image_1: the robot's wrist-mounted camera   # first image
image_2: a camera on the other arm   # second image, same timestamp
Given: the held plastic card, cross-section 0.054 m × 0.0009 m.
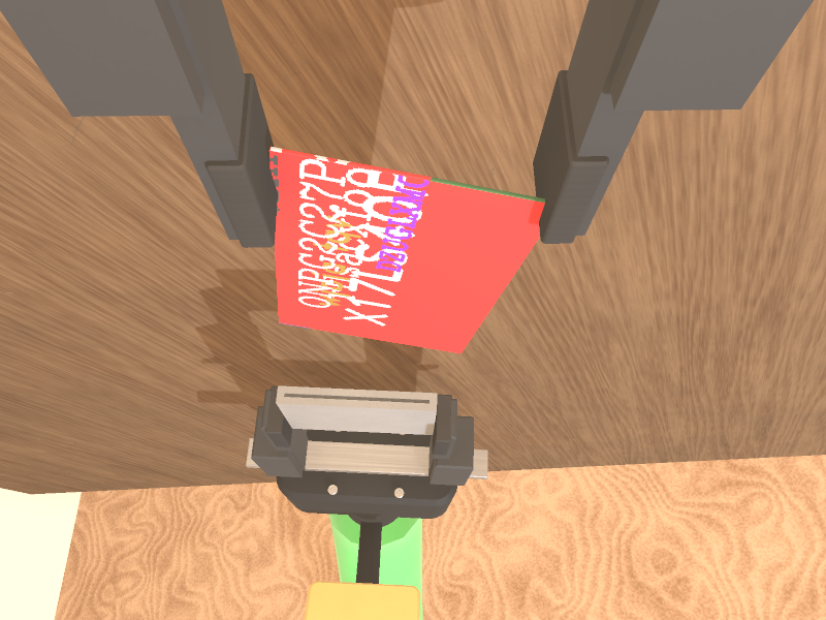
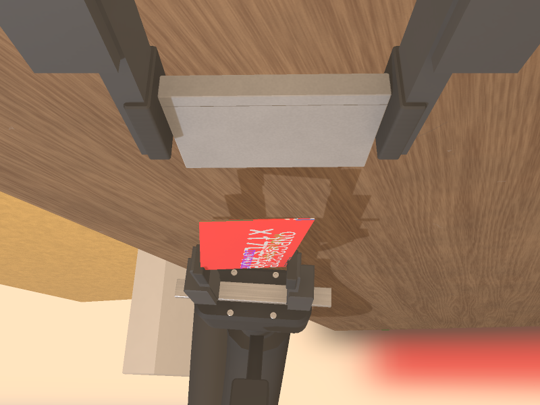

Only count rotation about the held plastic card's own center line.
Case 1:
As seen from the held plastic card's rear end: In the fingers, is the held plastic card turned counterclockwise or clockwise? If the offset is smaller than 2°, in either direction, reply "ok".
clockwise

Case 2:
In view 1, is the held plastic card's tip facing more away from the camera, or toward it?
away

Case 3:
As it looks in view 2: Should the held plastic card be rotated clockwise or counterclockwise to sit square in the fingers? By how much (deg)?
8.0° clockwise
